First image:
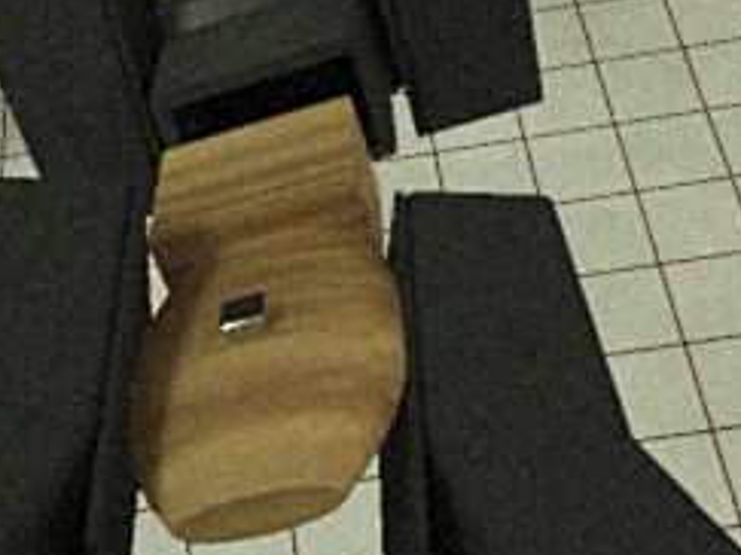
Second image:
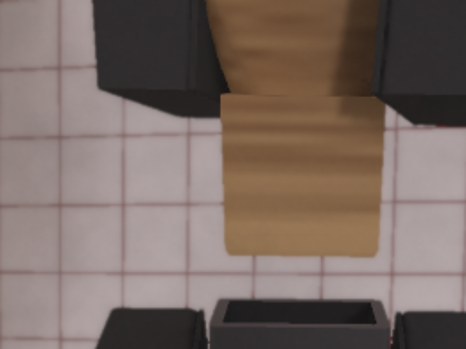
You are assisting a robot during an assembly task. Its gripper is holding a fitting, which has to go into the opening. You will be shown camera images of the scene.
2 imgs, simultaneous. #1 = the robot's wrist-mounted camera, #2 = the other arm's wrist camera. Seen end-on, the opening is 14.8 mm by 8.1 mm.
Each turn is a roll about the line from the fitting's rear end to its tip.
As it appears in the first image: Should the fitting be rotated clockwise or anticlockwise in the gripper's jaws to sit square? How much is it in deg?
20.5° clockwise
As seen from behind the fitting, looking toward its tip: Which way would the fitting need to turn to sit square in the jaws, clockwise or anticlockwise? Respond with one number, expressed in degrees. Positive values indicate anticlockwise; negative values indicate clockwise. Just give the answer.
-20.5
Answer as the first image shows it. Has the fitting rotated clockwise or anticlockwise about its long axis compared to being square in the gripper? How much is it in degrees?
20.5° anticlockwise
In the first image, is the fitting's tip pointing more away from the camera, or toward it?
Away
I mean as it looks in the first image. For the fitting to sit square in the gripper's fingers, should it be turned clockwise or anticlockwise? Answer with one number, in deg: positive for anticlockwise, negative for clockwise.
-20.5
